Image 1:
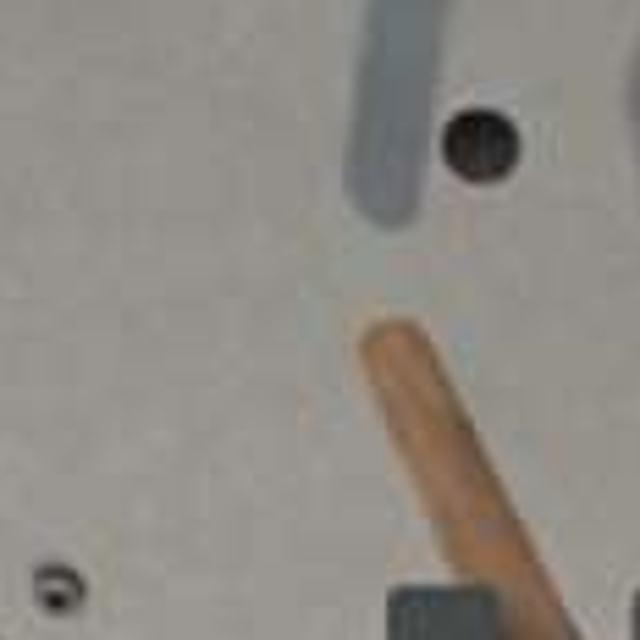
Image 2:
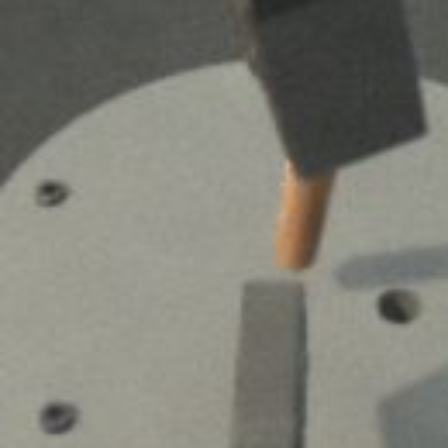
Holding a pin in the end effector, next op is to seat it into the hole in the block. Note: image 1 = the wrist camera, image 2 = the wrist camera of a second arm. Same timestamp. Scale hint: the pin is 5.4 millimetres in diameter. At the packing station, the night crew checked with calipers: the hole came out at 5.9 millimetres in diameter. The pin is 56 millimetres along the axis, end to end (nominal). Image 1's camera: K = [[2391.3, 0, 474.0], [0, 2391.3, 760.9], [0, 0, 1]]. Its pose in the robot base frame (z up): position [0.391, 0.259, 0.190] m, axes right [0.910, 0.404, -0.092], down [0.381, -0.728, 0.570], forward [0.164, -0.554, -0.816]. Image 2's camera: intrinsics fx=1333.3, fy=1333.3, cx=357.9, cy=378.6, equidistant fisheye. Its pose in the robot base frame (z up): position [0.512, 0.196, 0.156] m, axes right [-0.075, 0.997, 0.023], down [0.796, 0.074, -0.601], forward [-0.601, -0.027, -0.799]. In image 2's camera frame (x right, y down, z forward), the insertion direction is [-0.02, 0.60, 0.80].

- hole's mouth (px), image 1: [480, 146]
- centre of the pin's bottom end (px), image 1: [391, 349]
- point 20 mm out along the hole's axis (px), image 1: [453, 258]
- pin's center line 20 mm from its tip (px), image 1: [454, 480]
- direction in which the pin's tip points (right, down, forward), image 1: [-0.23, -0.56, 0.80]
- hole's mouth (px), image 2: [399, 306]
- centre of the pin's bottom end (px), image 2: [295, 252]
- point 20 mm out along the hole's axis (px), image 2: [407, 195]
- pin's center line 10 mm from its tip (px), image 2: [302, 217]
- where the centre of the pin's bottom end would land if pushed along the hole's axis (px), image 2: [296, 297]
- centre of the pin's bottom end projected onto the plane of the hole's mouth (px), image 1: [405, 300]
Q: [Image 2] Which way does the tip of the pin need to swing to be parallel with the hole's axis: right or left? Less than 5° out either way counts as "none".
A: right
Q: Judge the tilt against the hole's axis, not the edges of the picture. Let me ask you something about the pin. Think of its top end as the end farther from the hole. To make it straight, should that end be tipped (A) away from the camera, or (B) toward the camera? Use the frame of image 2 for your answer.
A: A
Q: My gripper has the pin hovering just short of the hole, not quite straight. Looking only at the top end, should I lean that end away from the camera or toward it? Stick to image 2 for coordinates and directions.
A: Away from the camera.
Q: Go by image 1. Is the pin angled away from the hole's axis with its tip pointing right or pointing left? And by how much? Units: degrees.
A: 18° left
